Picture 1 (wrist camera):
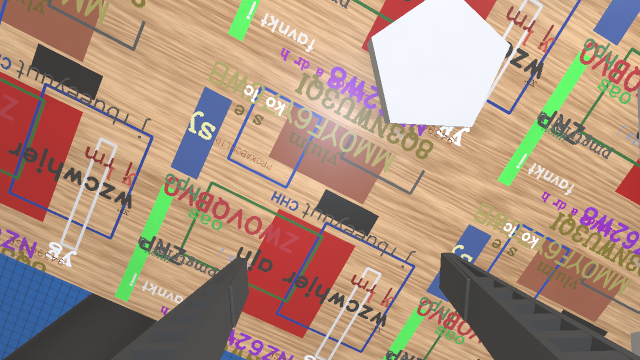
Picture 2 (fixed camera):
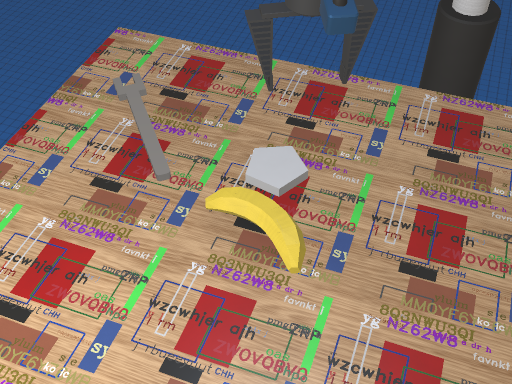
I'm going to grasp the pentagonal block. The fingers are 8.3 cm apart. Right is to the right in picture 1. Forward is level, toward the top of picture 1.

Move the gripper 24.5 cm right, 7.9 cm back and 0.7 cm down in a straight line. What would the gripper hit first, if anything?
Nothing
